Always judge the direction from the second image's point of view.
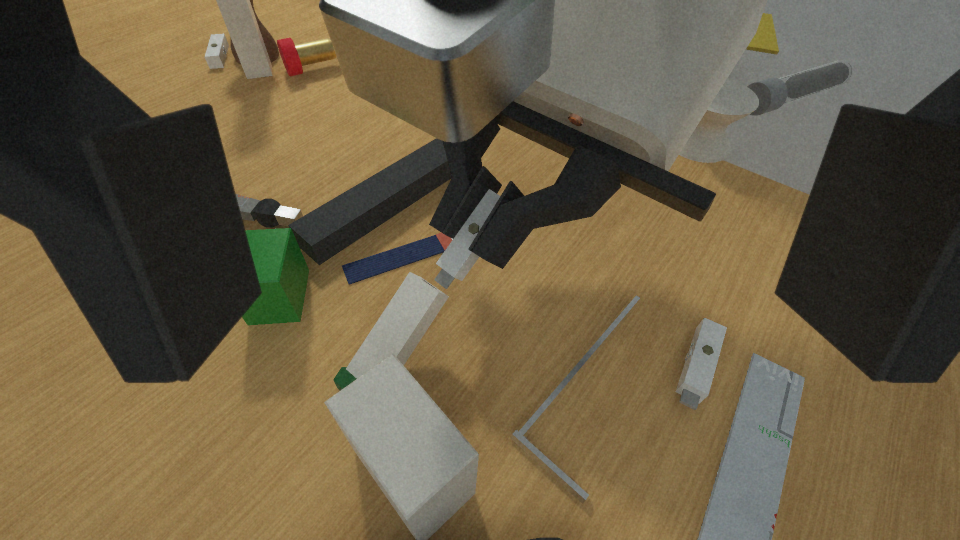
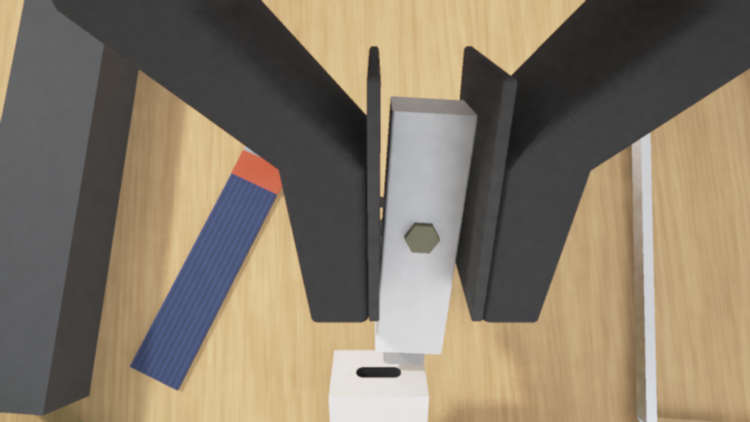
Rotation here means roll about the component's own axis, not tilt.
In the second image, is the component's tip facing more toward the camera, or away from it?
Away

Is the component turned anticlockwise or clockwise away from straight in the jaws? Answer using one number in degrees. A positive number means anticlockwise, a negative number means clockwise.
0
